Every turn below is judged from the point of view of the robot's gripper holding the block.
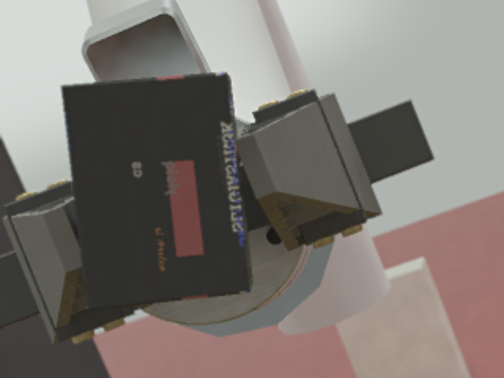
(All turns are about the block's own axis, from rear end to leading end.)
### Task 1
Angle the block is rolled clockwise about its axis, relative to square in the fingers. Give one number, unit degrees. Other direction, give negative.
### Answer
-16
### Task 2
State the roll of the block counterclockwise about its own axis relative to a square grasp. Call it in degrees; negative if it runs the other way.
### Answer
16
